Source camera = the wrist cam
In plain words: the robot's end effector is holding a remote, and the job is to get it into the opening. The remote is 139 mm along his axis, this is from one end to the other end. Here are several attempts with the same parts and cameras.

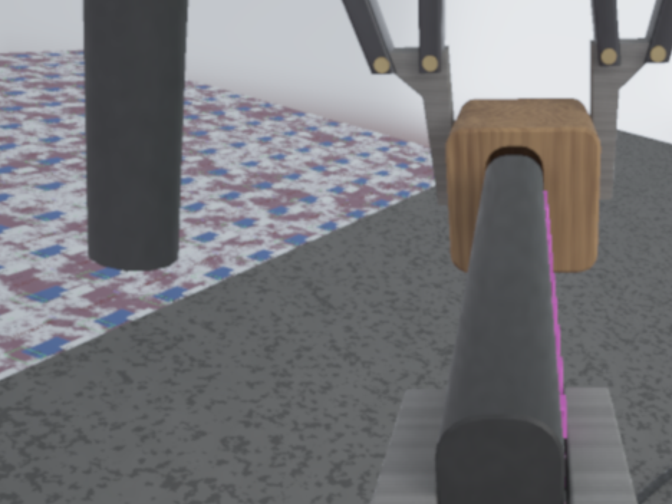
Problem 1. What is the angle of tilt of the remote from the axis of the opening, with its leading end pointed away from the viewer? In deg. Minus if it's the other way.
0

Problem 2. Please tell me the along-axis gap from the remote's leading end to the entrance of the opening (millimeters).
10

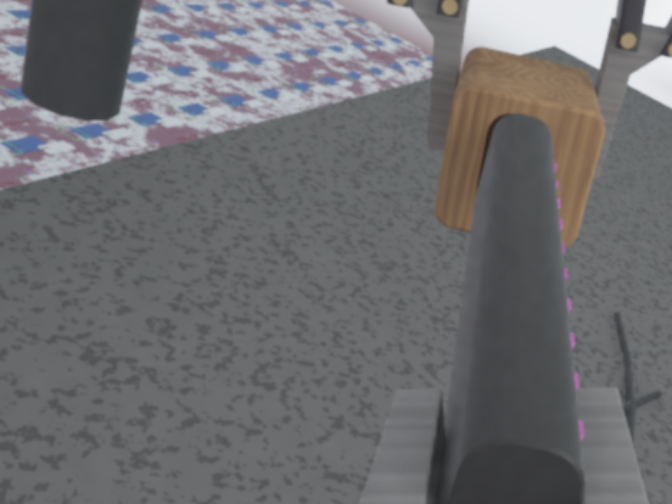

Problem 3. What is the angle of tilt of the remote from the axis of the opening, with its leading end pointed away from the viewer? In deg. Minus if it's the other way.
0

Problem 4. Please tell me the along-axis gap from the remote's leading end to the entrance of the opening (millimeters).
14

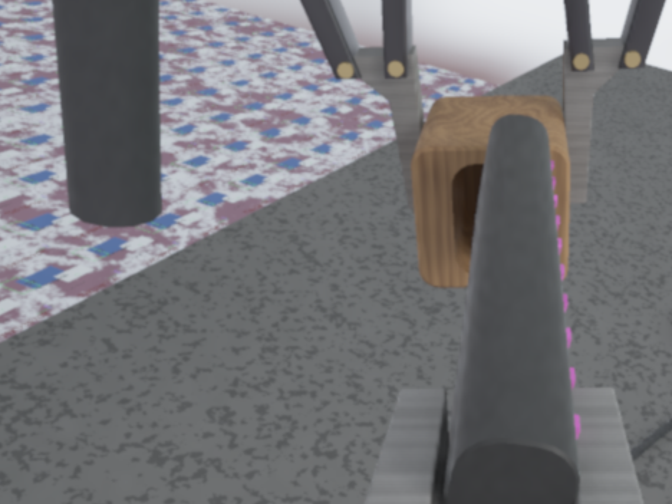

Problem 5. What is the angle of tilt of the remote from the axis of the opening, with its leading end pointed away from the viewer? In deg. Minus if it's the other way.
0

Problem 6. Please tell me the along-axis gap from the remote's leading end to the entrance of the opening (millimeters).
2

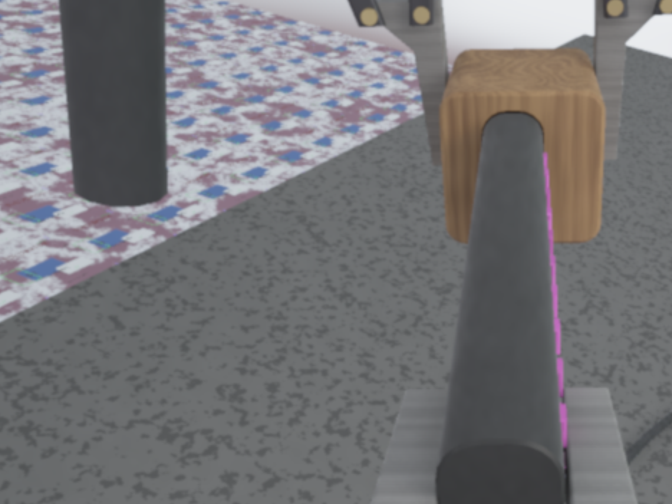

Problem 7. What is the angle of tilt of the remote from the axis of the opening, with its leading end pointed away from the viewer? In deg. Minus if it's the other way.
0

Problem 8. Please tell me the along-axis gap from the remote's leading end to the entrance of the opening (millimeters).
0
